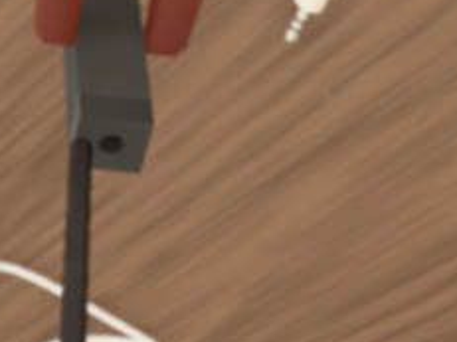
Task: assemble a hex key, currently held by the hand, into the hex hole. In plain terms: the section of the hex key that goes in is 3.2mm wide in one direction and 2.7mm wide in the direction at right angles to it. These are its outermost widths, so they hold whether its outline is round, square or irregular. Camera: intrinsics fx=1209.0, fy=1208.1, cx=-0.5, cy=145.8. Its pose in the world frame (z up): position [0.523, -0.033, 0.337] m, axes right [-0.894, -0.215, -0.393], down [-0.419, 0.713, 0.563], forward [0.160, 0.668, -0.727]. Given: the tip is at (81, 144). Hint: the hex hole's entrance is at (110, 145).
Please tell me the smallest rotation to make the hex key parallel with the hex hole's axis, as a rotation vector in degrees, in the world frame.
[0, -4, 0]
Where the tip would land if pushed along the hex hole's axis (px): (80, 135)
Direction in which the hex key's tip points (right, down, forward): [0.08, -0.67, 0.74]
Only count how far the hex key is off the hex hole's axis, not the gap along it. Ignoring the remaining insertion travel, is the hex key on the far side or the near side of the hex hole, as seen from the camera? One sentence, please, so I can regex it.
It is on the near side.
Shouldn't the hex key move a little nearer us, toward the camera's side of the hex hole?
No
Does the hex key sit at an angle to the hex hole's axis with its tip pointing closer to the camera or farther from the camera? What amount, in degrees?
Farther, 1.4°
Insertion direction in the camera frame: [0.01, -0.68, 0.73]
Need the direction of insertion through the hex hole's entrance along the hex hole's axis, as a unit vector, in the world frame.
[0.39, 0.00, -0.92]
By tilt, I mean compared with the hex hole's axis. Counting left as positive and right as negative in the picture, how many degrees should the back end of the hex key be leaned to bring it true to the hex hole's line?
-3.6°
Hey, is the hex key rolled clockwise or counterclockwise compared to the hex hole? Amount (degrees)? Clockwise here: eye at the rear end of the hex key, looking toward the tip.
Hard to tell from this view: probably between 3.0° clockwise and 25.0° counterclockwise. I'd look again from closer, or from another side.
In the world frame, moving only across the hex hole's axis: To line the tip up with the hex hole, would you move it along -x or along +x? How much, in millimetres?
-x, 4.1 mm
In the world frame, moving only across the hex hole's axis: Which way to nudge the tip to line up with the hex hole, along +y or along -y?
+y
